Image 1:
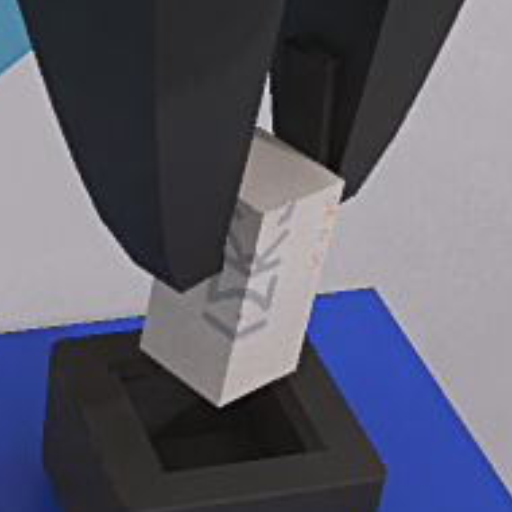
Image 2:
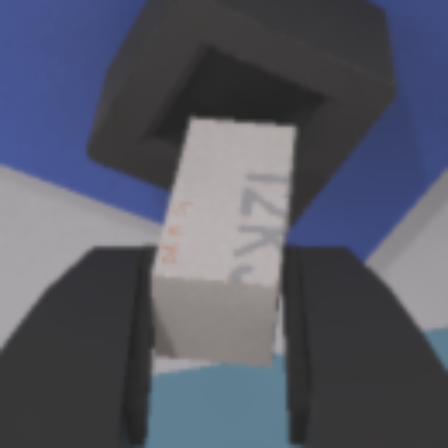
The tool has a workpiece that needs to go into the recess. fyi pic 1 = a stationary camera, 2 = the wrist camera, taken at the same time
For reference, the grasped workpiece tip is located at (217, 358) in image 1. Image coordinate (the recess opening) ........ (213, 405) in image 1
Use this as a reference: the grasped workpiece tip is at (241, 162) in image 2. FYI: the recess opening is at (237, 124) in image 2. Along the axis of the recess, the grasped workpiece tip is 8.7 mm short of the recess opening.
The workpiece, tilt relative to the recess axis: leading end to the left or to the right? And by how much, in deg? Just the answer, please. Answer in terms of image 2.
4.0 degrees right
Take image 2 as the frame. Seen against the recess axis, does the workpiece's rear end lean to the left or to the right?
Left
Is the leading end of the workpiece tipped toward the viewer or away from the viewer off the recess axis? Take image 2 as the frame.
Away
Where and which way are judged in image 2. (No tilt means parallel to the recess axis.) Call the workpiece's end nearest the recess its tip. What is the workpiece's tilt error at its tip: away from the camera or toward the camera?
The tip is off by 1.7° away from the camera.
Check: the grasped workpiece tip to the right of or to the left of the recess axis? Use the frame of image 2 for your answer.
Right
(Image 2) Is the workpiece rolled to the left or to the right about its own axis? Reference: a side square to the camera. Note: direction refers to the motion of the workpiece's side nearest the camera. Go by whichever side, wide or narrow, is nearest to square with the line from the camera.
Left
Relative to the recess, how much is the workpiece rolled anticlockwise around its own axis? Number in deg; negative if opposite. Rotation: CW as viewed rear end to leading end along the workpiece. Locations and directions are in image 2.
+26.1
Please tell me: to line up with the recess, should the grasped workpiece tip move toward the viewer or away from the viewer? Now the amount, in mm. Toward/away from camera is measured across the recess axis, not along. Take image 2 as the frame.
0.3 mm away
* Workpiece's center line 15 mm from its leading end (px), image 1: (238, 266)
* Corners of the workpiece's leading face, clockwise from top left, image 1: (139, 347), (216, 312), (295, 369), (218, 407)
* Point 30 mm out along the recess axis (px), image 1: (240, 222)
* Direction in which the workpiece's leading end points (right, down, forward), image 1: [-0.12, 0.80, 0.59]
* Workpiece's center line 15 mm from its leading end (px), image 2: (229, 235)
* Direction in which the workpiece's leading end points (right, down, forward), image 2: [0.06, -0.54, 0.84]
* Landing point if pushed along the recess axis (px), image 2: (244, 123)
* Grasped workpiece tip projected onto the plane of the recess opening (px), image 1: (210, 409)
